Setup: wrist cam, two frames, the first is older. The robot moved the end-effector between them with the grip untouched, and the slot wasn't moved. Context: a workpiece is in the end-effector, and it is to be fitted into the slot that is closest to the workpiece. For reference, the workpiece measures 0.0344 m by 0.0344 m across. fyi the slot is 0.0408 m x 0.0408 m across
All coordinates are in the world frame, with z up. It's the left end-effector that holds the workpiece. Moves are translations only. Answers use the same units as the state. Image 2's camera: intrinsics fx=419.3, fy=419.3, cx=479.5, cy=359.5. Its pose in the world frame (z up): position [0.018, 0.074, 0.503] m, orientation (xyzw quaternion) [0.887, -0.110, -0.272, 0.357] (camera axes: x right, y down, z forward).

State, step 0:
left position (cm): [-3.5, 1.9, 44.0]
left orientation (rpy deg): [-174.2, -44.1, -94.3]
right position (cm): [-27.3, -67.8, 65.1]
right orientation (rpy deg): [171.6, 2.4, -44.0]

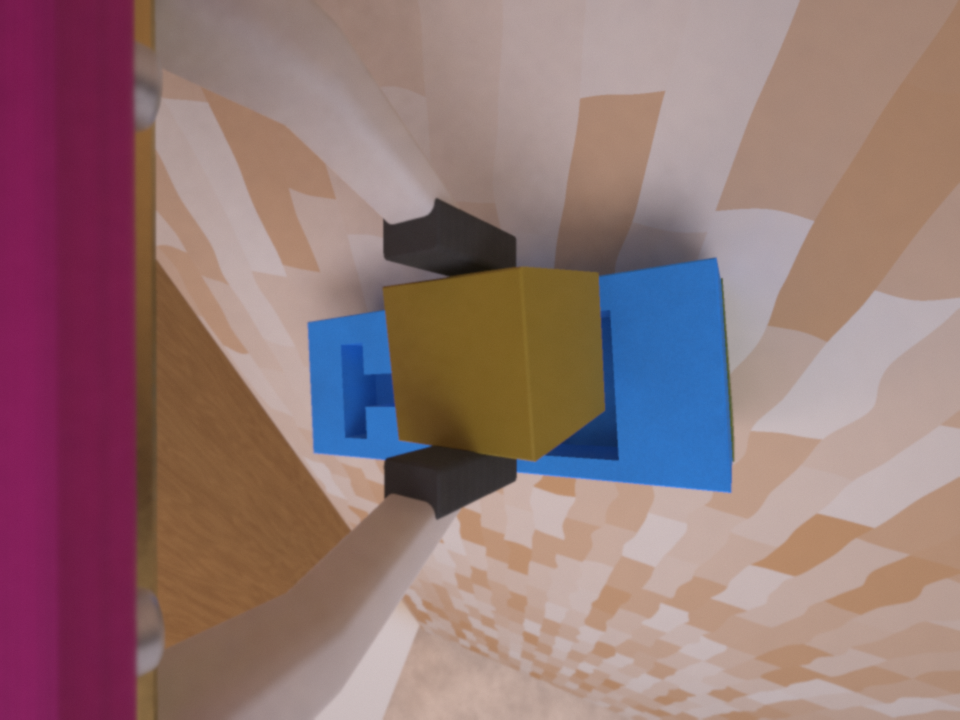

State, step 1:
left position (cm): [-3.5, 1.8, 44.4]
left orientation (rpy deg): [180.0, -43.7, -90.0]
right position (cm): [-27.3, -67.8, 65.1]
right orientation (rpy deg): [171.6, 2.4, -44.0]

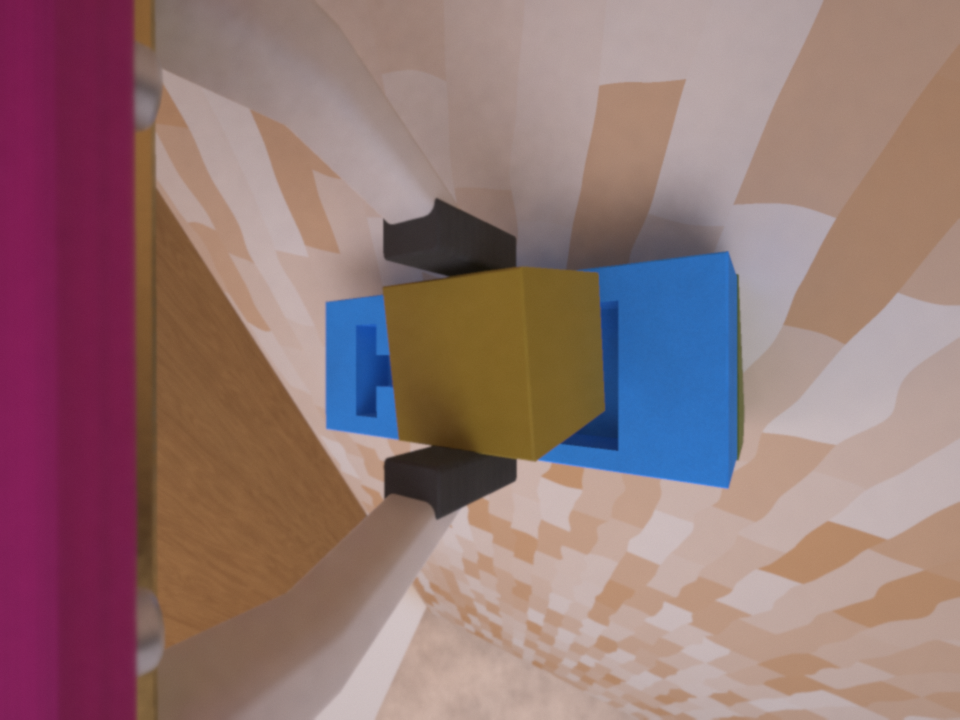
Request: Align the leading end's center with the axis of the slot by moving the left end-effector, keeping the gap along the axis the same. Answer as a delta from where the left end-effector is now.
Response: [-0.3, -0.6, 0.6]
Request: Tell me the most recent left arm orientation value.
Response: [180.0, -43.7, -90.0]
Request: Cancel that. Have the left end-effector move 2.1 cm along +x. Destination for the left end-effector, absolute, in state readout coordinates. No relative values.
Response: [-1.4, 1.8, 44.4]
